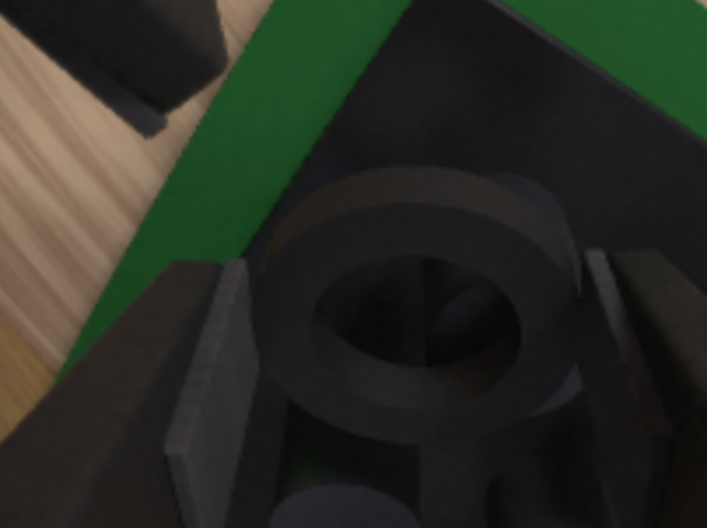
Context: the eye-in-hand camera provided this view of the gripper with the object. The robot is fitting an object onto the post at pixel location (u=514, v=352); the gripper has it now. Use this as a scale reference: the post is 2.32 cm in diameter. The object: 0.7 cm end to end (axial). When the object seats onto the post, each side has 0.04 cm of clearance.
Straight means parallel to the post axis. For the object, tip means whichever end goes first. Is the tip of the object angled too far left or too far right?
Too far right
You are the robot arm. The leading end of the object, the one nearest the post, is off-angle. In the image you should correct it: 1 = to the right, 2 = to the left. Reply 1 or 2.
2
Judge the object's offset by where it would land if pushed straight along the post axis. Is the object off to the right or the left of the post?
It's off to the left.
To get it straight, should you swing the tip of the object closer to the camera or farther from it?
farther
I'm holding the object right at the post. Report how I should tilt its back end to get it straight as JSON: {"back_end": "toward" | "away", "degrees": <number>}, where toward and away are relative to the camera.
{"back_end": "toward", "degrees": 7}
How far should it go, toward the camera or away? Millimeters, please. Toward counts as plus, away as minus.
-12.1 mm
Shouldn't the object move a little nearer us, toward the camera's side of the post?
No
